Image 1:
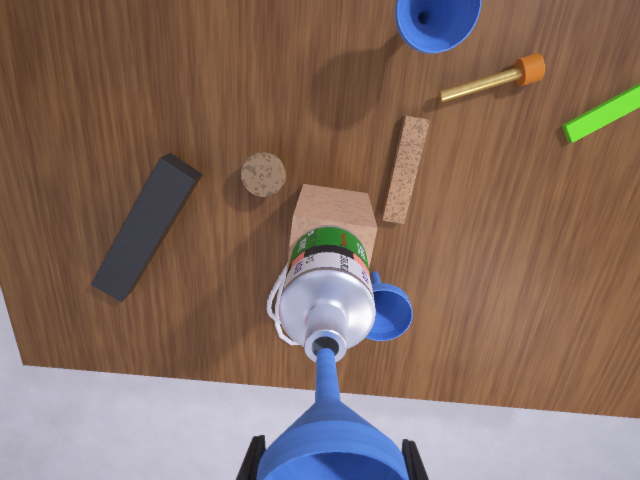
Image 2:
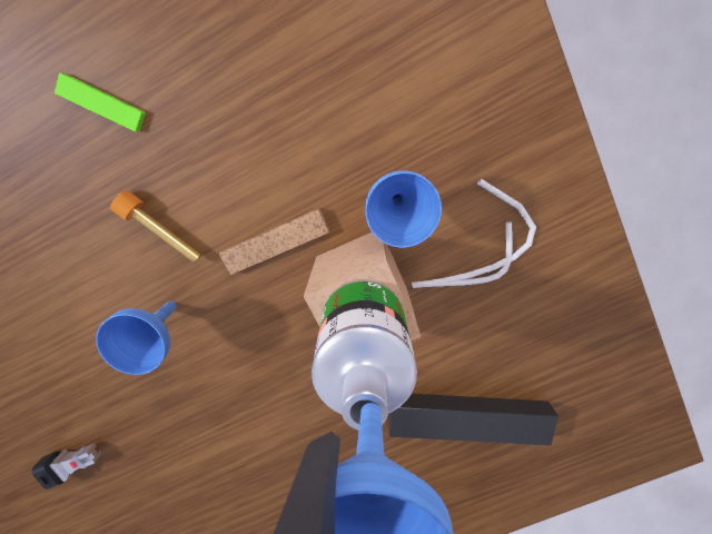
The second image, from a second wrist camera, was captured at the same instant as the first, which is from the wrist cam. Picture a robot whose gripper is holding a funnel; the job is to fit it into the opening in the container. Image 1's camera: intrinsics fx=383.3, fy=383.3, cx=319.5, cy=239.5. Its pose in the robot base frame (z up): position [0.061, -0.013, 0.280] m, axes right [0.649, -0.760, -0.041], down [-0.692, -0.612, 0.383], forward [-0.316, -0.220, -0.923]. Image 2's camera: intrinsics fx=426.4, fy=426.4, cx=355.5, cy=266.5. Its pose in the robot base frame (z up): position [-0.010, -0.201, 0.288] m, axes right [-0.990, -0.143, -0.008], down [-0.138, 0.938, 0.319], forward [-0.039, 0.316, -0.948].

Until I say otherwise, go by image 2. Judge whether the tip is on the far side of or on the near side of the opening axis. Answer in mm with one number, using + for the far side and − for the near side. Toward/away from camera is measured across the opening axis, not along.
-2
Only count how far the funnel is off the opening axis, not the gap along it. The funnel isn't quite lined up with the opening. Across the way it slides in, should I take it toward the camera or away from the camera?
away
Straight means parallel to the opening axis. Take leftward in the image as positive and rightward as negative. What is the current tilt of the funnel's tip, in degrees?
-2.0°
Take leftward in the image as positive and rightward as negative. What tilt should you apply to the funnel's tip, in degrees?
2.0°
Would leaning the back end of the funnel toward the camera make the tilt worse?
Yes
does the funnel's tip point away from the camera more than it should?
yes
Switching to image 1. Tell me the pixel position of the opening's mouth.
(325, 347)
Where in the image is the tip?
(325, 355)
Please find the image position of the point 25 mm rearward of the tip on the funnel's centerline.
(327, 396)
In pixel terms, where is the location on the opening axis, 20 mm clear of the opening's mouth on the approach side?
(323, 378)
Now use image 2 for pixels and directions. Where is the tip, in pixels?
(370, 411)
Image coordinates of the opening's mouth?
(365, 412)
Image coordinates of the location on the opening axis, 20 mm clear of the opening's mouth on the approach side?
(365, 445)
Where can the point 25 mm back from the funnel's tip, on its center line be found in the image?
(370, 452)
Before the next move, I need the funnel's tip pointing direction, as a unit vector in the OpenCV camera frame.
[0.04, -0.27, 0.96]
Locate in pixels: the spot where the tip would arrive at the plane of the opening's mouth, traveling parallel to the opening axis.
(370, 409)
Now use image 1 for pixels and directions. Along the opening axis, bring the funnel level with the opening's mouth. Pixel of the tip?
(325, 353)
